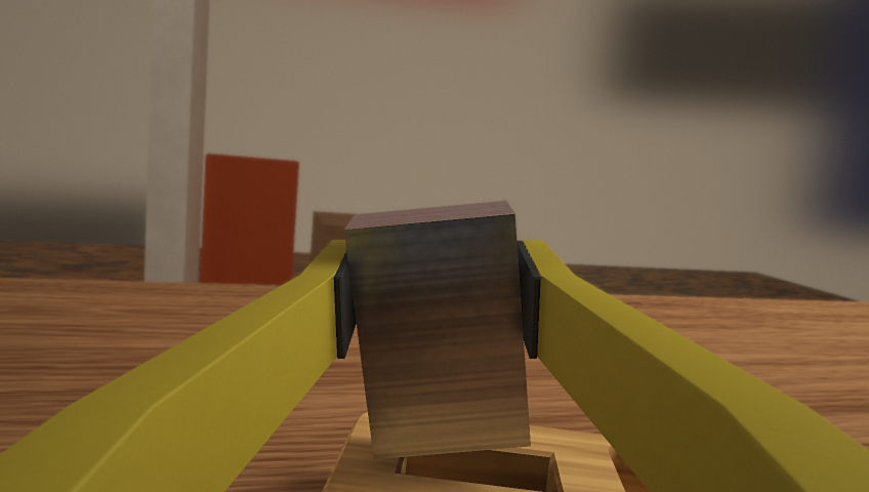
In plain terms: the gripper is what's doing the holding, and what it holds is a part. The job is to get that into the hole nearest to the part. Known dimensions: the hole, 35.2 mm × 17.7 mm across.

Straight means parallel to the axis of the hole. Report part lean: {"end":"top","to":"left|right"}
{"end":"top","to":"left"}

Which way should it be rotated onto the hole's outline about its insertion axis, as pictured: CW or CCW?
CW

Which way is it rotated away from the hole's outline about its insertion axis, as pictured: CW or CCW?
CCW

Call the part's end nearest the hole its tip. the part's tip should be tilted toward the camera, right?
yes

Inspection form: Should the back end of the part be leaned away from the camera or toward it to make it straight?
The back end should be leaned 6° away from the camera.

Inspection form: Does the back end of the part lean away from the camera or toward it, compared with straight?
The back end leans 6° toward the camera.

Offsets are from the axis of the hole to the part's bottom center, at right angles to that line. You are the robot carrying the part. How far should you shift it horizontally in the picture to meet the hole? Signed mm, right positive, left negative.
+7 mm

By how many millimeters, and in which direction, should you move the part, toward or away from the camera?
2 mm away from the camera
